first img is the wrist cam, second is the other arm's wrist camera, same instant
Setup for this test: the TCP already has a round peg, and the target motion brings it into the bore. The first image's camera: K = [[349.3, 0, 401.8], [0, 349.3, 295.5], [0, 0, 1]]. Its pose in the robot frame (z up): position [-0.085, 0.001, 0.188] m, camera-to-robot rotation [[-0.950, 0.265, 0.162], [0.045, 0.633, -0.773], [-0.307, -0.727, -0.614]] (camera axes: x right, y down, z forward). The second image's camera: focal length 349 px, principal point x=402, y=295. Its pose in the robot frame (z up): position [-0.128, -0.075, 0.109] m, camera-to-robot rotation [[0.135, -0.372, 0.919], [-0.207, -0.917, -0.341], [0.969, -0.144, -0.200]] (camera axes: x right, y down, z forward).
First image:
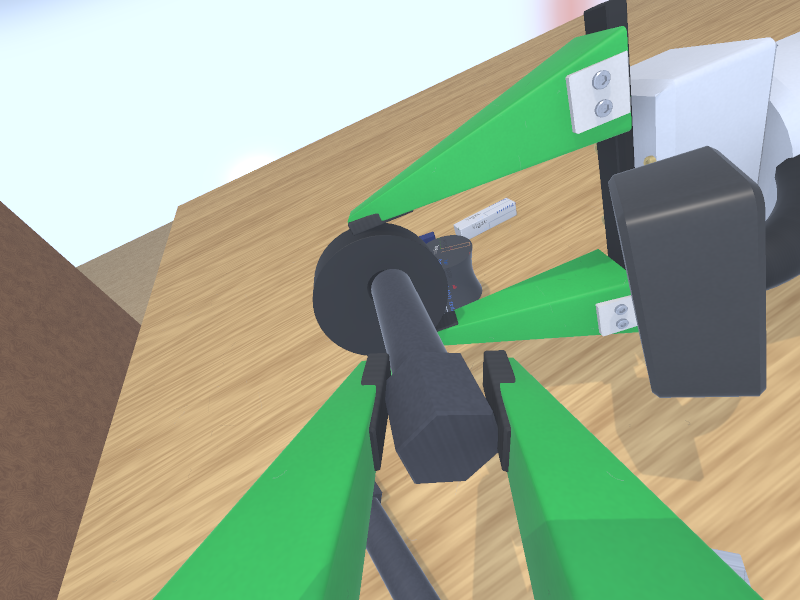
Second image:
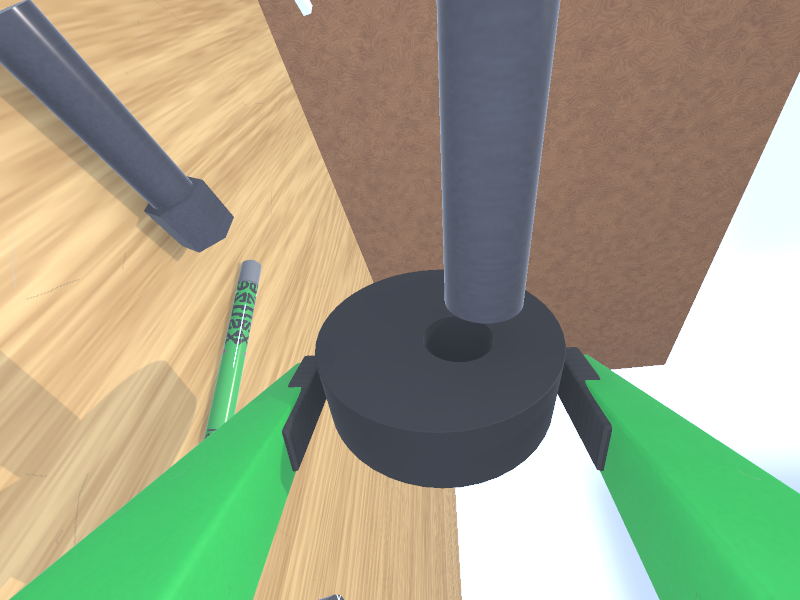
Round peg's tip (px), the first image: x=391, y=287
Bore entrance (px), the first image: x=386, y=287
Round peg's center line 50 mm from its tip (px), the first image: x=424, y=374
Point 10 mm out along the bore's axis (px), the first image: x=390, y=298
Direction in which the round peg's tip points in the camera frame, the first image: [-0.19, -0.46, 0.87]
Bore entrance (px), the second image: x=458, y=337
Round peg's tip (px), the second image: x=483, y=300
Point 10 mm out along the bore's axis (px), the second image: x=457, y=301
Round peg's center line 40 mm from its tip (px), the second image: x=493, y=65
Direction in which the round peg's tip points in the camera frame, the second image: [0.09, 0.84, 0.54]
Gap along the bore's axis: 11.7 mm
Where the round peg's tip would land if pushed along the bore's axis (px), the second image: x=481, y=343
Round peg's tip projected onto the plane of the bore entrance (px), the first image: x=387, y=275
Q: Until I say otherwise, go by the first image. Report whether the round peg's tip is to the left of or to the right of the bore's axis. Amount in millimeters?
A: Right, 1.9 mm
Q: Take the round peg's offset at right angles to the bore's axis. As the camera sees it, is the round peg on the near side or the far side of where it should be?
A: the near side
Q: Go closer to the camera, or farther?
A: Farther.
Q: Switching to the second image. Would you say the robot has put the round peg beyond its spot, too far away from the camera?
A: No
